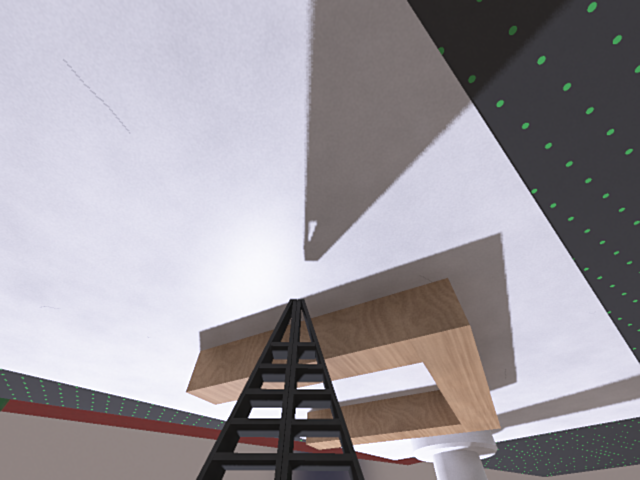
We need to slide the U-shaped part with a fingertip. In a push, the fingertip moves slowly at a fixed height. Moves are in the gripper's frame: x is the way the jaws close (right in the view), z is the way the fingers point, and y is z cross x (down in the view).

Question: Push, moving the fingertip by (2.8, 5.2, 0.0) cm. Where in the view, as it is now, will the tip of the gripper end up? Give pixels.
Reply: (352, 358)

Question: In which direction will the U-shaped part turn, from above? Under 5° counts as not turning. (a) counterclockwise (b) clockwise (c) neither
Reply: c

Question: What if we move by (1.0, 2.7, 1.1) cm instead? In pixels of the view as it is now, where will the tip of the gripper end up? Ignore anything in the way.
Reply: (320, 316)

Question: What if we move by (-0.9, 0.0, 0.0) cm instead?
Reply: (278, 304)
